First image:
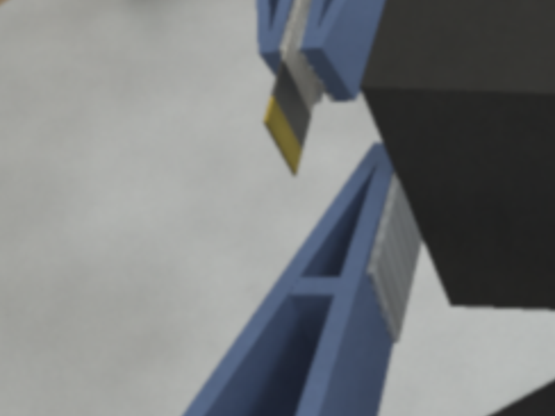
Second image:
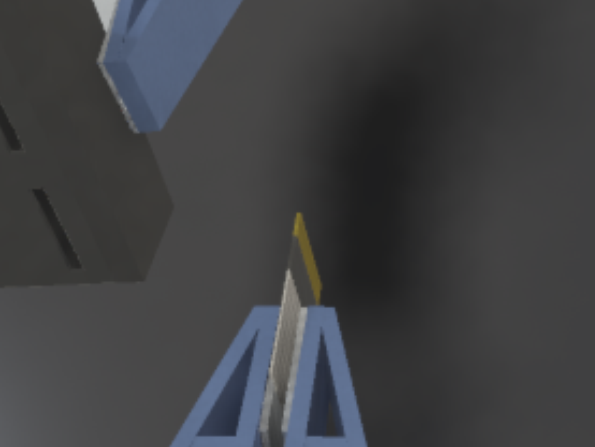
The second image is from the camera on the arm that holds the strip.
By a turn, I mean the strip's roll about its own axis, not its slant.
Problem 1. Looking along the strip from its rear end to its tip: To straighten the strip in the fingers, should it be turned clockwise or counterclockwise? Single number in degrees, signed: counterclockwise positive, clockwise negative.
-7
